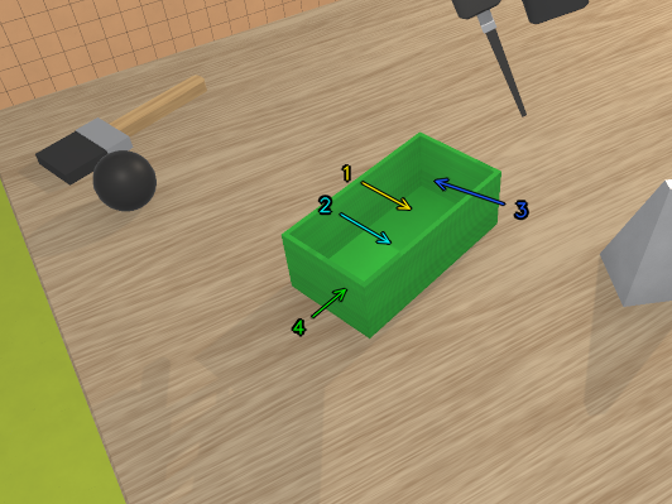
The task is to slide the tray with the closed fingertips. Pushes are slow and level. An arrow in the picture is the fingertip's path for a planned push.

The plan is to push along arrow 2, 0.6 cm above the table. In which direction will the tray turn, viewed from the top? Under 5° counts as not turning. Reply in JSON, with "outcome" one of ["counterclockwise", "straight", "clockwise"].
{"outcome": "straight"}
